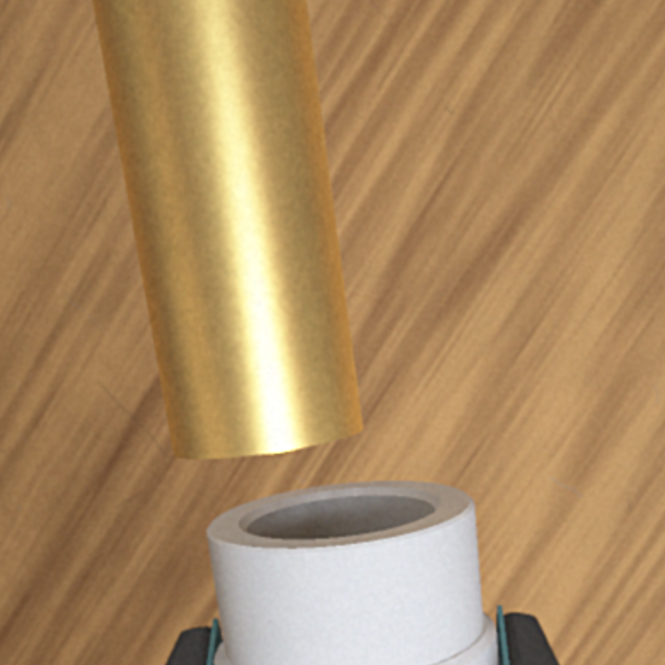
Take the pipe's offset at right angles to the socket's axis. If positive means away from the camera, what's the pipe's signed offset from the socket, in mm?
-3.1 mm
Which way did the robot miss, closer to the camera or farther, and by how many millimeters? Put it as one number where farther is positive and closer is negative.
-3.1 mm
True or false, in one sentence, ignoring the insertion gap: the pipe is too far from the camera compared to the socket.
False, it is not too far from the camera.
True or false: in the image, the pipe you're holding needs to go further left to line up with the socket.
False
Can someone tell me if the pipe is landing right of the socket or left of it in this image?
It's landing left of it.
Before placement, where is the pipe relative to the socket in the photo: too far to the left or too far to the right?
It's too far to the left.
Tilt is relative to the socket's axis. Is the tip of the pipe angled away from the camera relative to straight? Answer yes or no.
no
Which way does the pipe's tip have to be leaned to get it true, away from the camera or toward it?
Away
